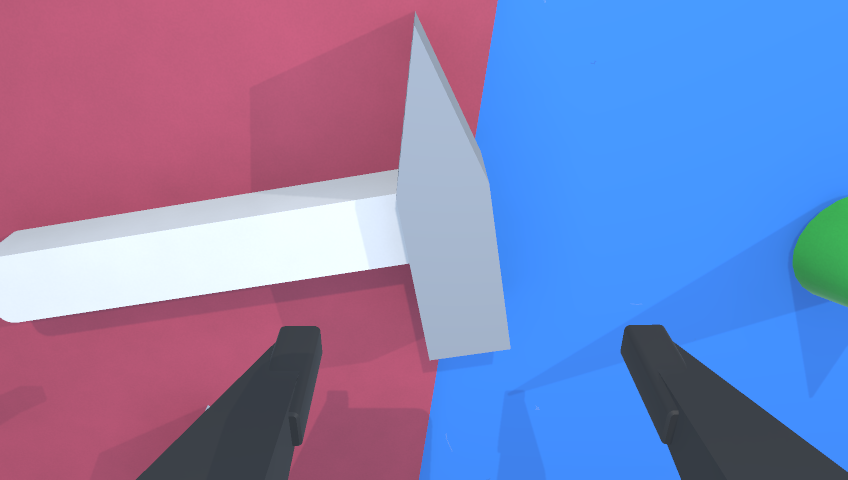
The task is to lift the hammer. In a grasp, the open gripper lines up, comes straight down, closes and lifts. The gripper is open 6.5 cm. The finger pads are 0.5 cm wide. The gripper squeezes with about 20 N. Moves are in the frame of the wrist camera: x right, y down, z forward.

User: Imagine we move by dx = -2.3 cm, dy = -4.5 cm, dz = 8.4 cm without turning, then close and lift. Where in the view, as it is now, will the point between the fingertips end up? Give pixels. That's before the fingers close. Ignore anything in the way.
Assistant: (386, 173)

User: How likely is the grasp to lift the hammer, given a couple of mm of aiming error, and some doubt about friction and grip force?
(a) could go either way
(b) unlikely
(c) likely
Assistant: b

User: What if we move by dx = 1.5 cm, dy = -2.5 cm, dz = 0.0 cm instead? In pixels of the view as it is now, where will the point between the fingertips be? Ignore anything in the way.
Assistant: (540, 224)

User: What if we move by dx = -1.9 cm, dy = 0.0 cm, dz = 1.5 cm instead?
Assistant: (387, 329)

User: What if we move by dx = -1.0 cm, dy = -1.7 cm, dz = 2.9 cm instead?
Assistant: (424, 259)

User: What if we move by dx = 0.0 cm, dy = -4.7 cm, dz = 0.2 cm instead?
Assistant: (471, 123)
